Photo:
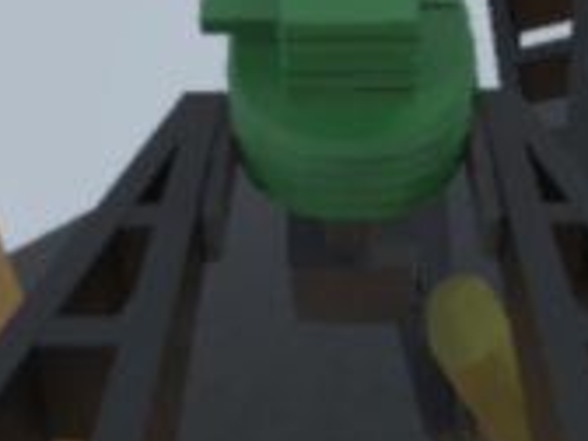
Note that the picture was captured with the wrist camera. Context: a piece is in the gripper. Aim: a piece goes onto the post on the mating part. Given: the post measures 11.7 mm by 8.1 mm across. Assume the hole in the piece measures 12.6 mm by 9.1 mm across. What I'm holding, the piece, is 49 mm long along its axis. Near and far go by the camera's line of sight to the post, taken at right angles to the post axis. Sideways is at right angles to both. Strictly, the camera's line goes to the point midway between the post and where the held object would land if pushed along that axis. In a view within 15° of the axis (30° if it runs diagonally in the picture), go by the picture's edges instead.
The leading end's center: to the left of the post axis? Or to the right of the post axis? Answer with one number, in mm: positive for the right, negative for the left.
-7.1
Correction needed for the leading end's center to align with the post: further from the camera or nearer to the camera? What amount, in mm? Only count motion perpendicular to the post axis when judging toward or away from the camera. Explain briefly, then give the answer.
Leading end at (351, 258), post at (461, 319)
Gap along the axis ≈ 4.8 mm
Pushed straight on, it lands at (364, 277)
Its miss has a component of 86.7 px further from the camera
Scale that way ≈ 7.17 px/mm
Offset = 86.7 / 7.17 = 12.1 mm
So: nearer, 12.1 mm
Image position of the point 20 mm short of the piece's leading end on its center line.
(351, 160)
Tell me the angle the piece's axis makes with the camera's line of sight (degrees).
31 degrees
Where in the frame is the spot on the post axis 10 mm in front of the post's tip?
(437, 278)
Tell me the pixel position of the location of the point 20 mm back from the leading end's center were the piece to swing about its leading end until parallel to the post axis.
(289, 167)
